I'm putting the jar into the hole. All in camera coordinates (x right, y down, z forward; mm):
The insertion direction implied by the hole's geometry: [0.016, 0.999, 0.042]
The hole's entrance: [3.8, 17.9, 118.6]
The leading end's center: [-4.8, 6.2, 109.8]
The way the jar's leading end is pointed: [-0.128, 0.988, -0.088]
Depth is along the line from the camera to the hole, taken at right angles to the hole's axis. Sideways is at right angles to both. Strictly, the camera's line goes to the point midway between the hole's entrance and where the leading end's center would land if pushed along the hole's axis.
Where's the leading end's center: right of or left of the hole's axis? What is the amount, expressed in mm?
8.5 mm left

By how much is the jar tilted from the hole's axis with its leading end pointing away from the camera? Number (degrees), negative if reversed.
-7

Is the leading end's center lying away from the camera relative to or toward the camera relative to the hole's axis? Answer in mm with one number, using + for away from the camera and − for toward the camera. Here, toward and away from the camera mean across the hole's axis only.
-8.3

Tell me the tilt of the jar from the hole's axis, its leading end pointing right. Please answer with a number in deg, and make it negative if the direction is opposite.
-8
